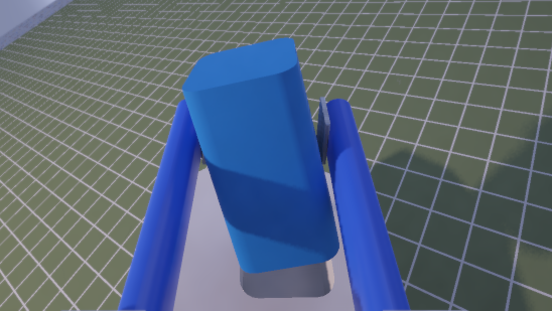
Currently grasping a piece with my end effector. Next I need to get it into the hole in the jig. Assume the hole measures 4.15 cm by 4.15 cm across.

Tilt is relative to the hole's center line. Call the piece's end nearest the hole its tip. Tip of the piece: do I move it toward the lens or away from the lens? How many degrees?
Away from the lens, 15°
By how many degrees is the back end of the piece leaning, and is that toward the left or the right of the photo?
15°, toward the left.
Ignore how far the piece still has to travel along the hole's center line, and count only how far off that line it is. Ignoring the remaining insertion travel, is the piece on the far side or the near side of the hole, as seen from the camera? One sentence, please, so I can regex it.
It is on the near side.
